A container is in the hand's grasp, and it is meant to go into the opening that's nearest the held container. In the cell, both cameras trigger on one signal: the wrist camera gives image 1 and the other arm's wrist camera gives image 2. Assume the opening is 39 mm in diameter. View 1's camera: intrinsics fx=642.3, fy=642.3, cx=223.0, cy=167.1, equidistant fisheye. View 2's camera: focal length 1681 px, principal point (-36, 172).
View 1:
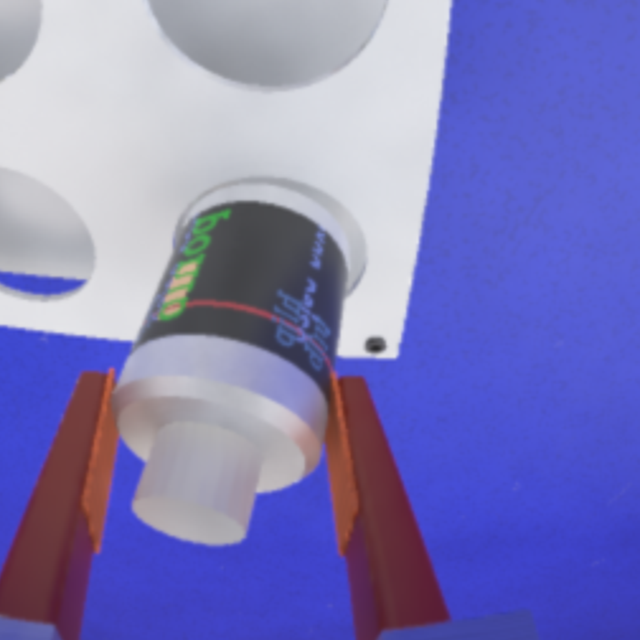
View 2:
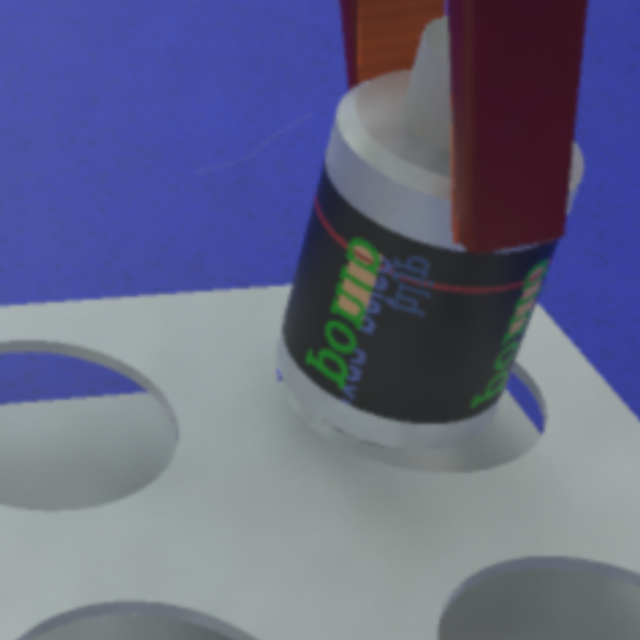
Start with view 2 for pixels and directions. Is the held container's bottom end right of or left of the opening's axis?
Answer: Left
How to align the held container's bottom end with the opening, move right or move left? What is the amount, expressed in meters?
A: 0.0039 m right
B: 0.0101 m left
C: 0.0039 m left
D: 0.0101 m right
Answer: A
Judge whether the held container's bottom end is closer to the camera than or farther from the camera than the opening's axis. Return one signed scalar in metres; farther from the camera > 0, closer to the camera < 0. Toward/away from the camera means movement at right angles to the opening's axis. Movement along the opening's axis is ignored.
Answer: -0.0025
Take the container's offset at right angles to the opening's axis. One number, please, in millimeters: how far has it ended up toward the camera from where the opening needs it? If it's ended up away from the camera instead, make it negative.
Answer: +2.5 mm
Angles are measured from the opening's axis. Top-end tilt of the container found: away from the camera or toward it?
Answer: The top end is tilted 3.4° toward the camera.
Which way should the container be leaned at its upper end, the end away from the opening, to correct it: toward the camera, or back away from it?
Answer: Back away from it
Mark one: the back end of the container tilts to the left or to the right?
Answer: right
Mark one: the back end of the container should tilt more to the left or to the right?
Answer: left
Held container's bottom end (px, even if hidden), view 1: (267, 243)
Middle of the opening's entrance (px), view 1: (269, 256)
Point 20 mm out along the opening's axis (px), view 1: (258, 332)
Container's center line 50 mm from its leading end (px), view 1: (201, 477)
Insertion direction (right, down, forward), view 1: [0.15, -0.56, 0.81]
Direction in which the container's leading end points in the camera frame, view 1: [0.23, -0.59, 0.78]
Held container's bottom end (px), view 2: (383, 383)
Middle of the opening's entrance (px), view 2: (410, 387)
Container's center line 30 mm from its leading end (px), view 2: (434, 218)
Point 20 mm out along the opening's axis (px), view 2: (434, 274)
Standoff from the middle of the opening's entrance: 0.0015 m
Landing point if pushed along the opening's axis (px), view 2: (381, 391)
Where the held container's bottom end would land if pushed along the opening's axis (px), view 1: (267, 238)
